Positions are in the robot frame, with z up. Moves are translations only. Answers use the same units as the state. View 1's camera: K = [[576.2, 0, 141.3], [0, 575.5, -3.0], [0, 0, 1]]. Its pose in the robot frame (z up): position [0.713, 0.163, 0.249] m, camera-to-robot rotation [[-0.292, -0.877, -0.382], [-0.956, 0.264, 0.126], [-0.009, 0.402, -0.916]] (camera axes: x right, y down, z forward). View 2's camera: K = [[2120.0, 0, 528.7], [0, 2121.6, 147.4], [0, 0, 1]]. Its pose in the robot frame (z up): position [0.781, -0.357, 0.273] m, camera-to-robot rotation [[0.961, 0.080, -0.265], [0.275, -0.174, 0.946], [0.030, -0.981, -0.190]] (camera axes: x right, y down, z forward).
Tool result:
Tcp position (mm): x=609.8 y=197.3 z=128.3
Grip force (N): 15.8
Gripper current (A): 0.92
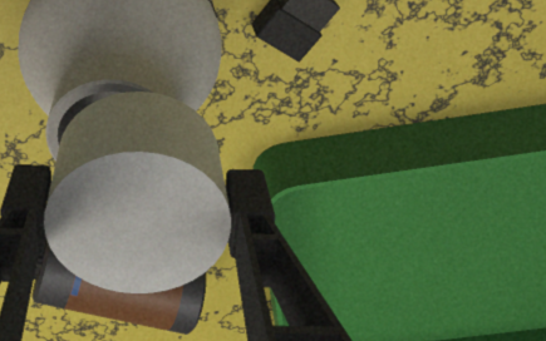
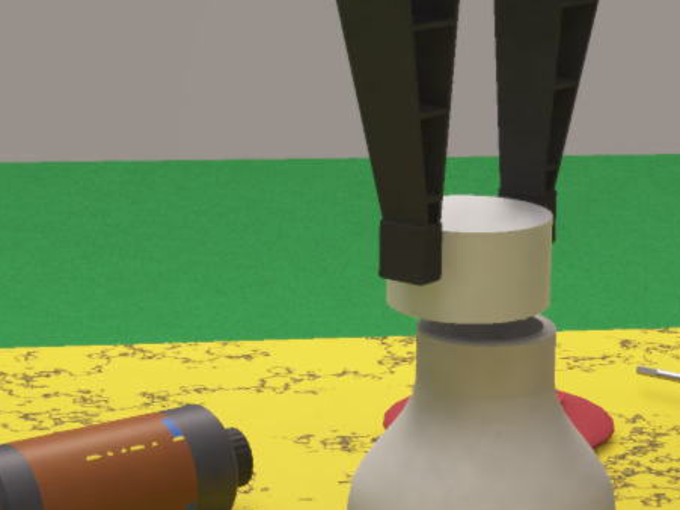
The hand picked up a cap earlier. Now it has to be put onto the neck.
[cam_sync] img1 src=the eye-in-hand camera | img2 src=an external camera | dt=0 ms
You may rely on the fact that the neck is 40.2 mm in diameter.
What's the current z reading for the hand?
128.3
